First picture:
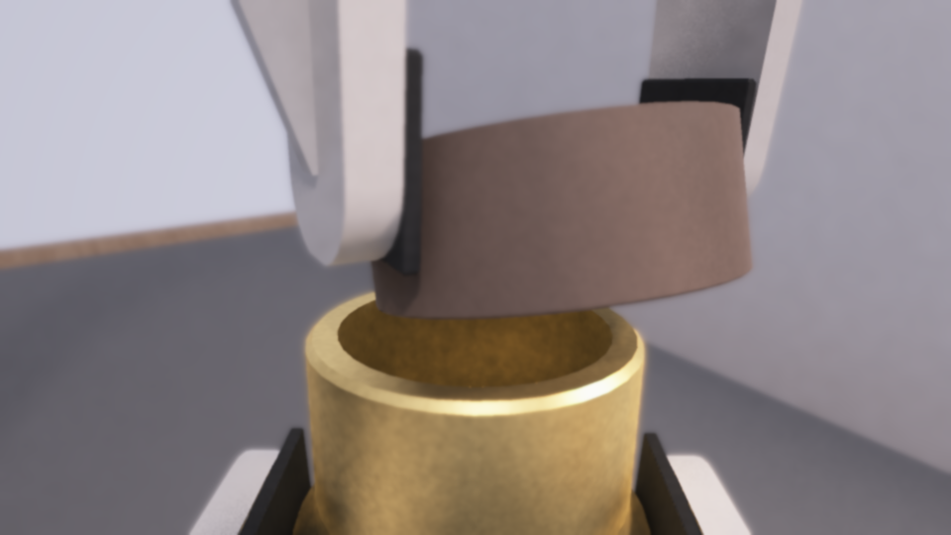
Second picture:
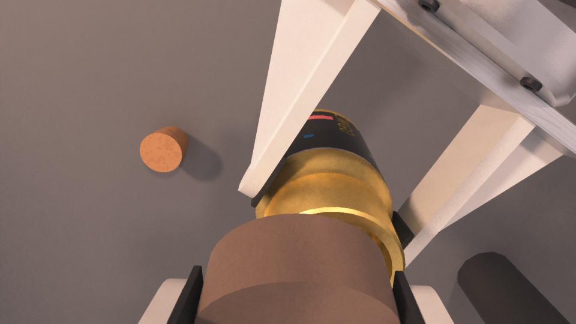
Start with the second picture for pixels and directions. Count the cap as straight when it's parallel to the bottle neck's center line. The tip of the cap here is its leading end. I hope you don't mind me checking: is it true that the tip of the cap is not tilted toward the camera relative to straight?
No

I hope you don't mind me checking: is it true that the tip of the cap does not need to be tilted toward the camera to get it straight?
Yes

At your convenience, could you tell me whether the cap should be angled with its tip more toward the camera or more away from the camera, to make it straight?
Away

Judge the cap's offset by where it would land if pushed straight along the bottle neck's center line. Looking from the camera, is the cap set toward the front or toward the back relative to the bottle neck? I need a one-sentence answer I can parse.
It is set toward the front.

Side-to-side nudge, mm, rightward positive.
8.6 mm
